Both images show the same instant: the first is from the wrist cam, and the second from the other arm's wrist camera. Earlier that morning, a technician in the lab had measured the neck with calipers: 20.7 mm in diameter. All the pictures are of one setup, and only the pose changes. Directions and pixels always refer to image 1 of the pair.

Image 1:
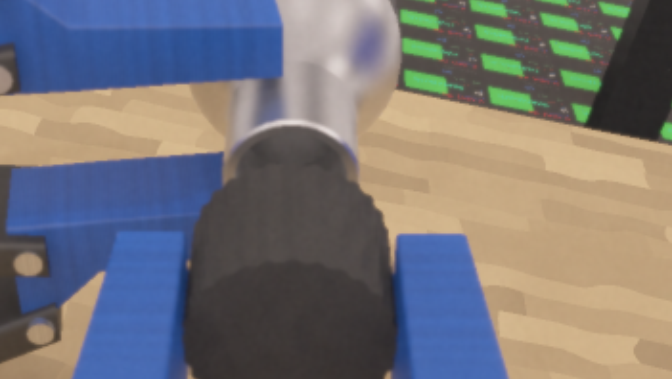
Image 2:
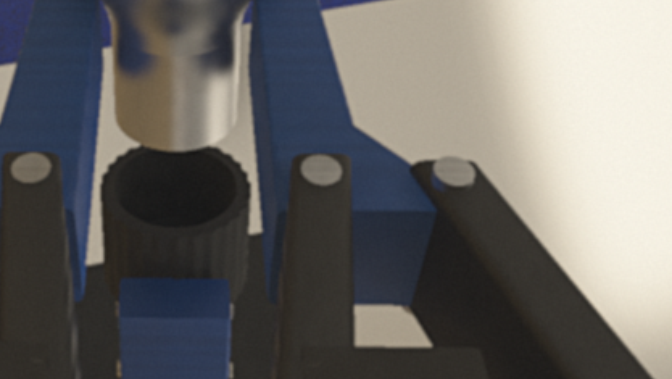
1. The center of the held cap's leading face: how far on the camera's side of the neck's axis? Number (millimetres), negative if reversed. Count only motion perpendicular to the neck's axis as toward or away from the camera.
0.0
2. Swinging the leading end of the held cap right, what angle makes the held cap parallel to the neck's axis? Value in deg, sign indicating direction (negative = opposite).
0.0
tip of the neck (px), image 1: (290, 181)
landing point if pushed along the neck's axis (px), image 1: (290, 181)
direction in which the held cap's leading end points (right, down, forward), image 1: [0.06, -0.63, 0.77]

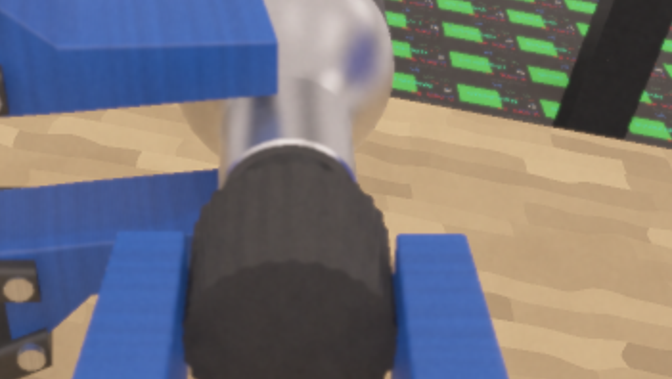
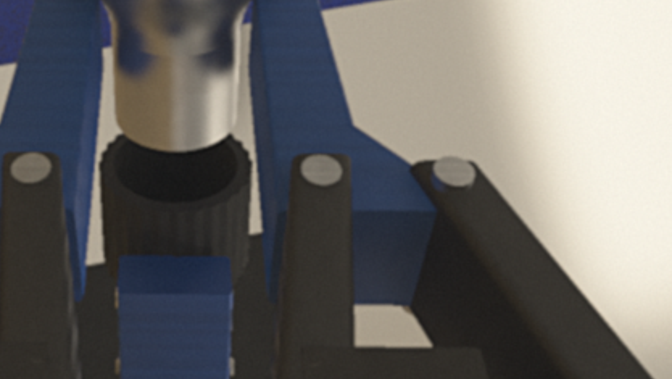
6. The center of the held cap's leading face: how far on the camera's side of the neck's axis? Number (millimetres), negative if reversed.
0.0
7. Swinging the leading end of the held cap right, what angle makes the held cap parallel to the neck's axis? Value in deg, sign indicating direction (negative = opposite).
-1.8
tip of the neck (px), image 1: (288, 201)
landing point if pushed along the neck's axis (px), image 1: (288, 201)
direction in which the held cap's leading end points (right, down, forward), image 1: [0.06, -0.63, 0.77]

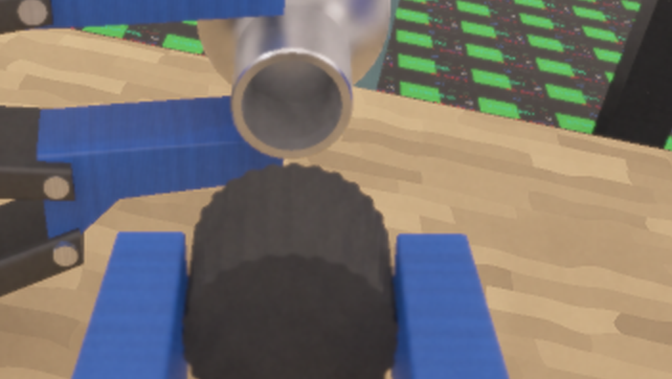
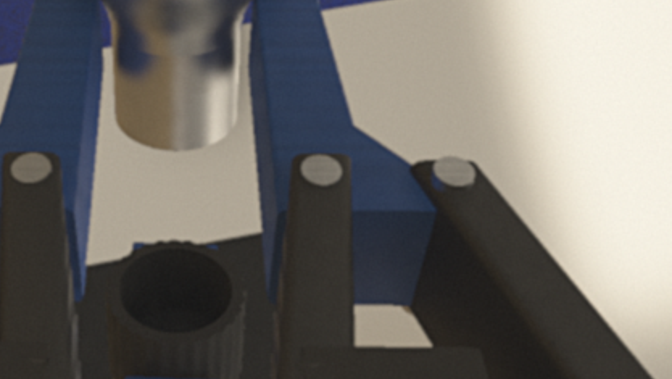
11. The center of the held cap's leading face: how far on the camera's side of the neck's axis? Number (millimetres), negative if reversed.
+0.1
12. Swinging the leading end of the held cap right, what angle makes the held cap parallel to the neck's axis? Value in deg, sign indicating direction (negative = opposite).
0.0
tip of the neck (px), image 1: (291, 106)
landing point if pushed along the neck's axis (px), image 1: (291, 106)
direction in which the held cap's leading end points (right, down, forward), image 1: [0.06, -0.60, 0.80]

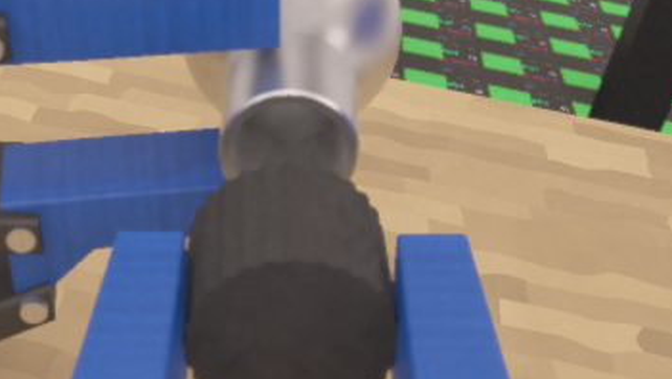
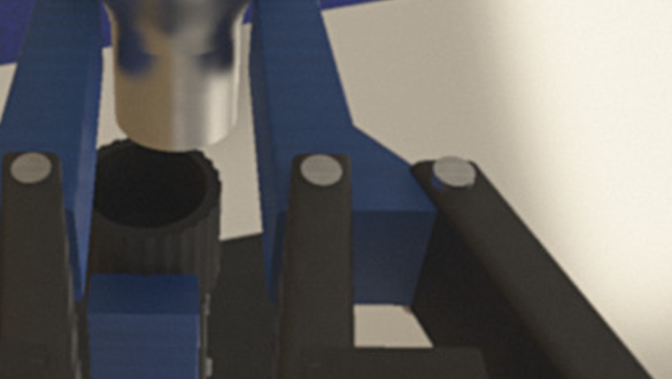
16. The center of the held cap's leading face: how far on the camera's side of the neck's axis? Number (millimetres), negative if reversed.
-5.2
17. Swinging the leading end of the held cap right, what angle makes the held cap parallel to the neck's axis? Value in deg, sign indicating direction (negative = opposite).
+2.5
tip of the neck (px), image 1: (288, 154)
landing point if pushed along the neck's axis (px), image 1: (286, 184)
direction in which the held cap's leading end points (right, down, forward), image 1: [0.01, -0.63, 0.77]

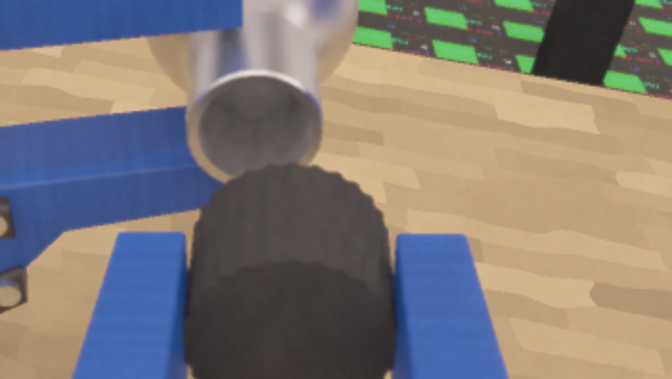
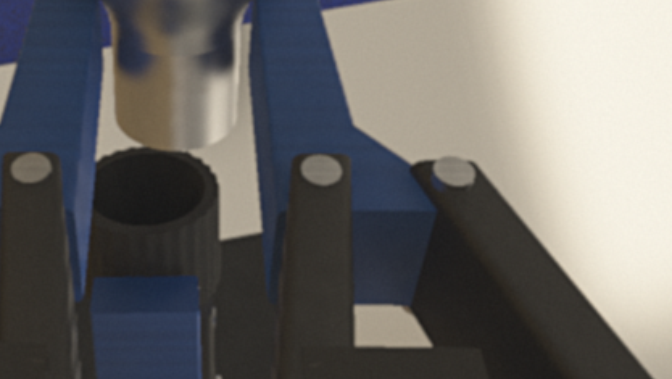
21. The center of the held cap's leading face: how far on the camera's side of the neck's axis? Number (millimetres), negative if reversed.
-5.6
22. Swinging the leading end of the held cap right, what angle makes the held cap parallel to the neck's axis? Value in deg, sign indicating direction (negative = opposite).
-3.0
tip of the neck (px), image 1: (255, 133)
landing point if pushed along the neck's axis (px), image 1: (283, 162)
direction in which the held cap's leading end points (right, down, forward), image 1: [0.06, -0.63, 0.77]

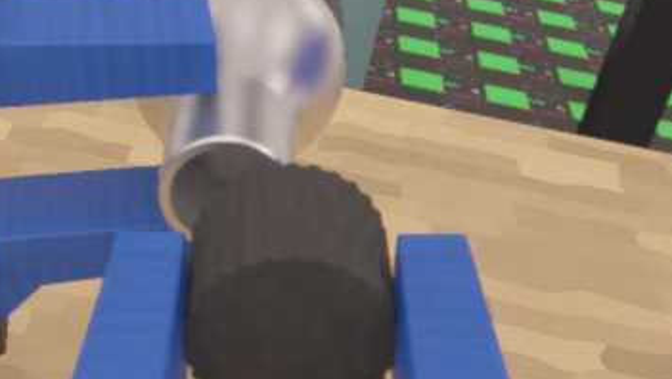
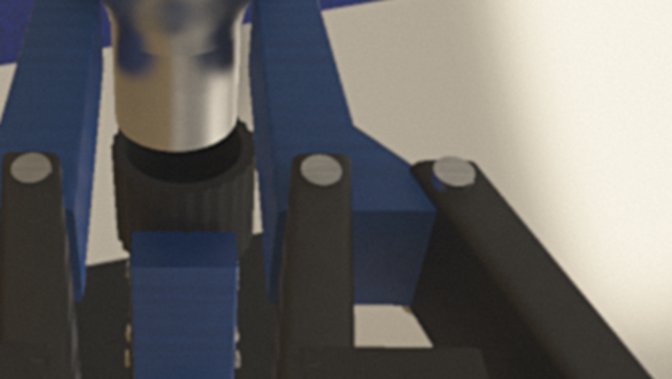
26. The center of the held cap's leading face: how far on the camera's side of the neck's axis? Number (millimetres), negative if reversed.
+2.0
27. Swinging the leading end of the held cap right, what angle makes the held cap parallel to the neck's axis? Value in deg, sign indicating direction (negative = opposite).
+0.8
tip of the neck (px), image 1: (225, 197)
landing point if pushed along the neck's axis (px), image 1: (289, 189)
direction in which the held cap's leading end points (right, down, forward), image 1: [0.04, -0.62, 0.78]
